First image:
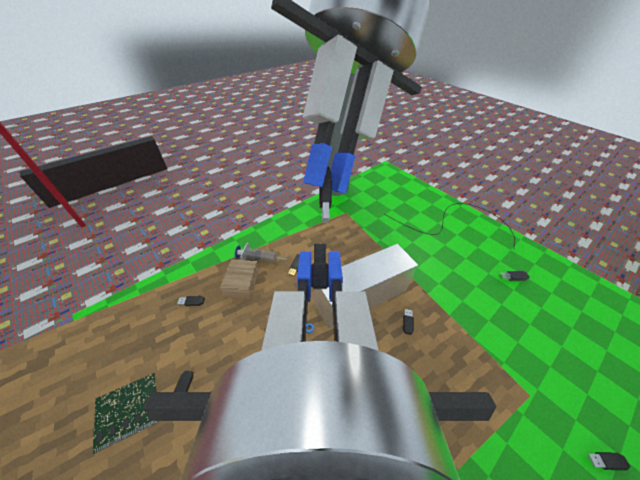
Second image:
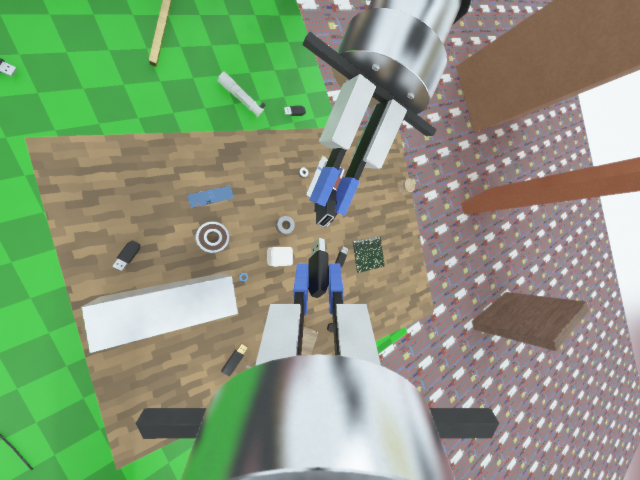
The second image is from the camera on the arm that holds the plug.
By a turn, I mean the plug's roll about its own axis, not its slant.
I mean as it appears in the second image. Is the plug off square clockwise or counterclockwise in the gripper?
clockwise

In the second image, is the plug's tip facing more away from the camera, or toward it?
away

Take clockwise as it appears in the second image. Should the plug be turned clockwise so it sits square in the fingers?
no
